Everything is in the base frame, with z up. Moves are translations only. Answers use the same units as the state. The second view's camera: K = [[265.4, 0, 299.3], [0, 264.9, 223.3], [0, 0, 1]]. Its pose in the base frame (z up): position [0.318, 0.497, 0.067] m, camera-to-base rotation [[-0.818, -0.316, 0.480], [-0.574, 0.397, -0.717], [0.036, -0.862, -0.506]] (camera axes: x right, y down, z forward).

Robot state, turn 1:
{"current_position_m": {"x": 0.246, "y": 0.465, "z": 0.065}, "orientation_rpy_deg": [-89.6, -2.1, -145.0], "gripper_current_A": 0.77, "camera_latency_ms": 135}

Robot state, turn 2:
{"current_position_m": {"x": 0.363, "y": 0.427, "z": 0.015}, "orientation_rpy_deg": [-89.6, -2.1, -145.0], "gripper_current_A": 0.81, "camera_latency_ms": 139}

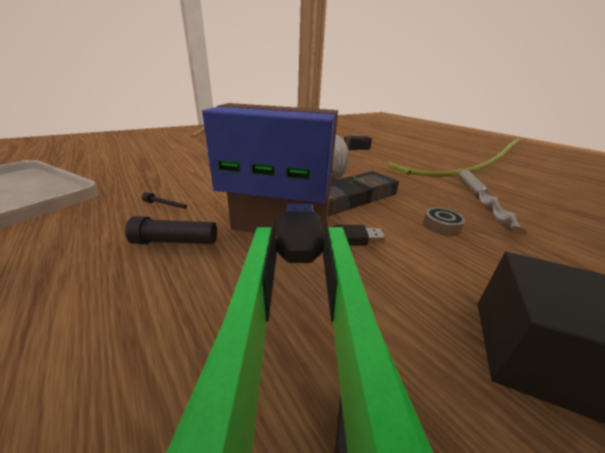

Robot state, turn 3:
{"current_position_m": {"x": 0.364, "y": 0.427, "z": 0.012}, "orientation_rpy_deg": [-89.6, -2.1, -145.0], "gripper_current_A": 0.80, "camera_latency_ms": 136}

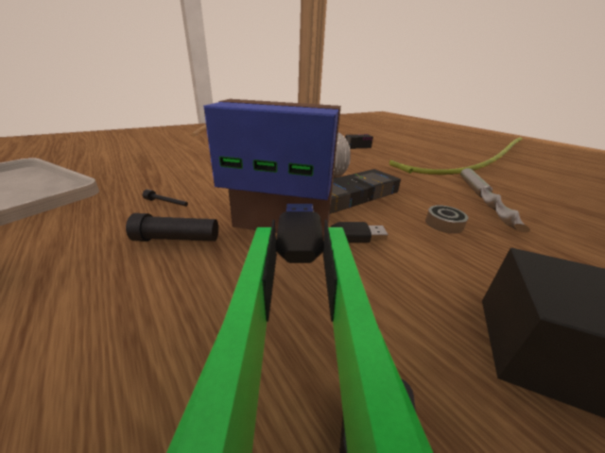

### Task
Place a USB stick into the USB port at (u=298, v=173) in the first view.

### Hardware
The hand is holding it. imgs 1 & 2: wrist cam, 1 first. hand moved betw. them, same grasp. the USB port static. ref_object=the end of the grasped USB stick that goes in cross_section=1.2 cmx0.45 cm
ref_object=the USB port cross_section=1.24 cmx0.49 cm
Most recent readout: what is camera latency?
136 ms
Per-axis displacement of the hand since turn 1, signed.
{"x": 0.118, "y": -0.038, "z": -0.053}
